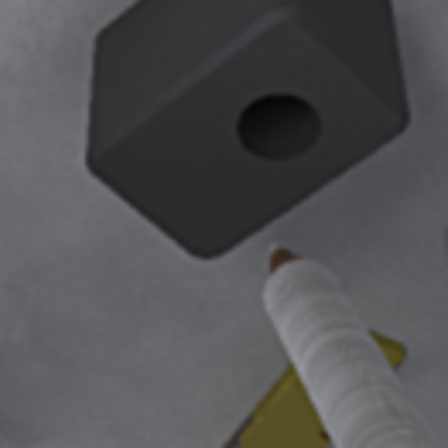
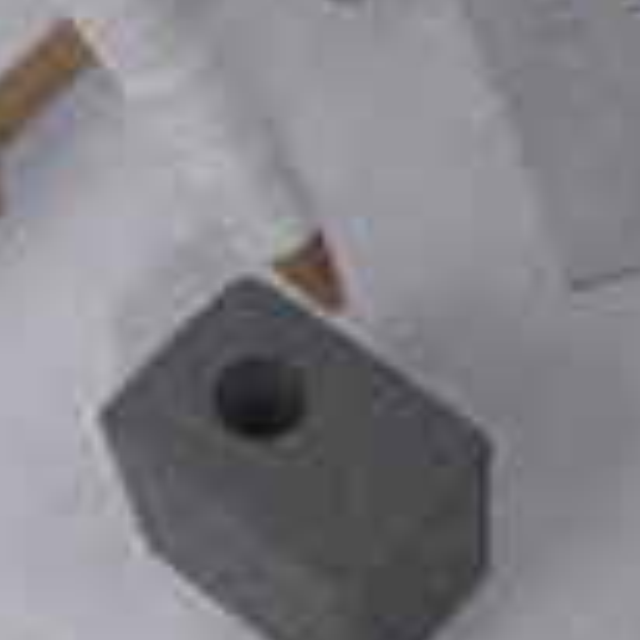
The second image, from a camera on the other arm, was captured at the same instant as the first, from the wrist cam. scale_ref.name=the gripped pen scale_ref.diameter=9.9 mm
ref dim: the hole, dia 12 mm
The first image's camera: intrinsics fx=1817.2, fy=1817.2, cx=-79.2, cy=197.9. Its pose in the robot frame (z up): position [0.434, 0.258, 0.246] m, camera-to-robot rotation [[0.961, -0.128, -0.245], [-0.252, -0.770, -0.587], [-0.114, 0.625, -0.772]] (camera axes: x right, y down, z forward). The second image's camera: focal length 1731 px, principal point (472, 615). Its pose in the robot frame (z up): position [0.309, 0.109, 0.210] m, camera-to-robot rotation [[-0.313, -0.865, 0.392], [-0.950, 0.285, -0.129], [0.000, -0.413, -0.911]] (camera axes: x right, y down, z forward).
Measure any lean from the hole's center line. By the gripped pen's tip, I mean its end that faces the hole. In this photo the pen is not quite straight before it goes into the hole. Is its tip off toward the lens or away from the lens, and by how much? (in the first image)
Away from the lens, 19°
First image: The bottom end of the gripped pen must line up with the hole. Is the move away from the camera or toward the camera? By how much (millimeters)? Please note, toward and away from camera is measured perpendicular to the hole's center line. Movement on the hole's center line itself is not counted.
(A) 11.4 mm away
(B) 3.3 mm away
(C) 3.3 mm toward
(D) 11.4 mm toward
D
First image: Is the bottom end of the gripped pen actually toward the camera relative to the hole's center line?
No
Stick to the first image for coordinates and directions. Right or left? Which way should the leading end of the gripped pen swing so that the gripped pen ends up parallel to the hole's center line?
Right
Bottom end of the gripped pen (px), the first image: (274, 246)
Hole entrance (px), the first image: (278, 127)
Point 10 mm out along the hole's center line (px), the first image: (281, 170)
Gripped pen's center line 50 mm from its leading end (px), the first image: (356, 394)
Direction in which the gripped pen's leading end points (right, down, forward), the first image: [-0.01, -0.32, 0.95]
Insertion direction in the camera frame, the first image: [0.11, -0.63, 0.77]
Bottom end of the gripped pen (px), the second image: (351, 329)
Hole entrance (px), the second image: (262, 397)
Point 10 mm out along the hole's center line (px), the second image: (252, 350)
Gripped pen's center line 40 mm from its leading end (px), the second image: (175, 73)
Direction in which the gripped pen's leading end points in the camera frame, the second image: [0.36, 0.47, 0.81]
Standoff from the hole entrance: 12.9 mm
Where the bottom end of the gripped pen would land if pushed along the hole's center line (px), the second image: (358, 389)
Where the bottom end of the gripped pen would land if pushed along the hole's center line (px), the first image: (271, 190)
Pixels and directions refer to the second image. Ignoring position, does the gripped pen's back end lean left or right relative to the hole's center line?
Left
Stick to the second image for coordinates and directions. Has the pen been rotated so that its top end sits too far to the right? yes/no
no
